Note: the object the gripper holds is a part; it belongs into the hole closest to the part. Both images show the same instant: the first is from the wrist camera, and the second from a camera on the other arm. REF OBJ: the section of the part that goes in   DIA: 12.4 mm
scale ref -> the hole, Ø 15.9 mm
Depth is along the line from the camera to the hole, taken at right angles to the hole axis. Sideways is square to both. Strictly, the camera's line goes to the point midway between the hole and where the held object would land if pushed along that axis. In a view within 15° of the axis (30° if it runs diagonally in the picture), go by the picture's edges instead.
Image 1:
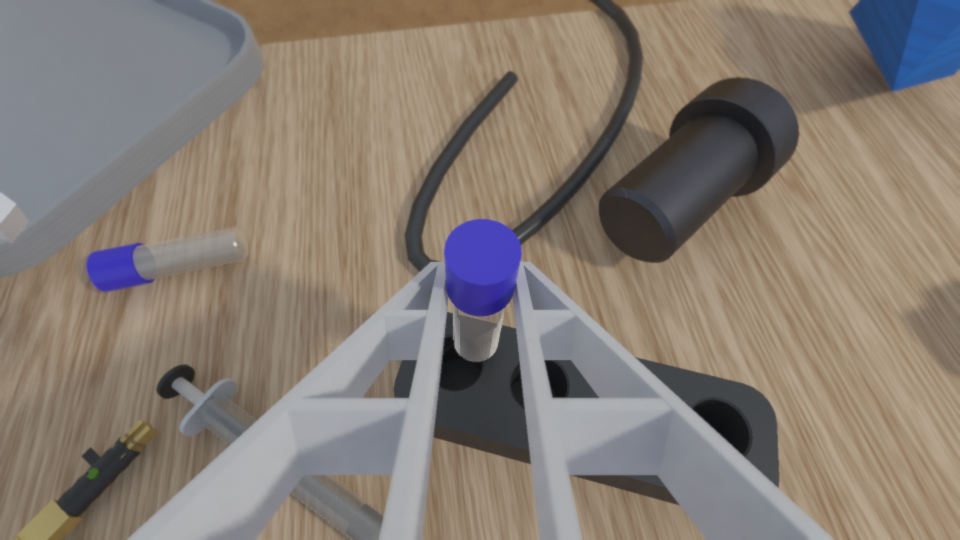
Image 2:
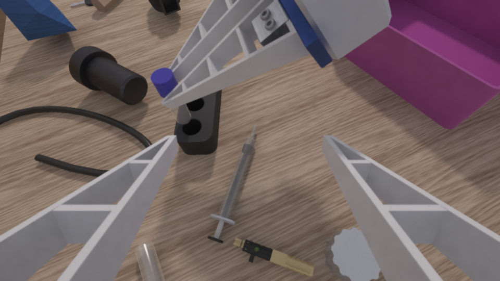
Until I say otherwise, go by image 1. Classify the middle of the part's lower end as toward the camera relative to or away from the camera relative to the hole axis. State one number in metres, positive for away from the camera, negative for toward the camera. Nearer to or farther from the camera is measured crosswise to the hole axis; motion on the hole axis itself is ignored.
+0.0035
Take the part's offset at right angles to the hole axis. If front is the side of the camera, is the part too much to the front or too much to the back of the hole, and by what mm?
Too much to the back, 3.5 mm.
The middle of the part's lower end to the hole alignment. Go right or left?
left
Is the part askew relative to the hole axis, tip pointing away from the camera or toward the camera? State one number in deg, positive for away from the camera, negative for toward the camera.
0
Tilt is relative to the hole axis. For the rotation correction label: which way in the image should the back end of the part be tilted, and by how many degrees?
Left, 2°
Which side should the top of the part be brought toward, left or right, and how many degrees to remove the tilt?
Left, 2°
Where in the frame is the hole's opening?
[454, 361]
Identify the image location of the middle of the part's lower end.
[476, 341]
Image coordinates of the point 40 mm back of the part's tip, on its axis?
[481, 271]
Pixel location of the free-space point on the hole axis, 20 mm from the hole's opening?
[451, 336]
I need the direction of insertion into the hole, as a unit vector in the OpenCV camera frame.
[0.00, 0.48, 0.88]
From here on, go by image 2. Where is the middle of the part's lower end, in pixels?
[184, 118]
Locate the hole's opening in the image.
[191, 126]
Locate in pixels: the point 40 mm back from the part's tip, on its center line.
[166, 84]
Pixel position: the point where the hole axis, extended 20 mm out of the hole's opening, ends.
[184, 112]
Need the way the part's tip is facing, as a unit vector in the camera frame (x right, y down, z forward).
[0.08, 0.52, 0.85]
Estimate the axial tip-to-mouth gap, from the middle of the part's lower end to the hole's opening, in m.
0.0052 m
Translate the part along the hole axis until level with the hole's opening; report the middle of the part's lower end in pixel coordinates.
[186, 122]
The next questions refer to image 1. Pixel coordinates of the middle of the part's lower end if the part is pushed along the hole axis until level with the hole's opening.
[476, 347]
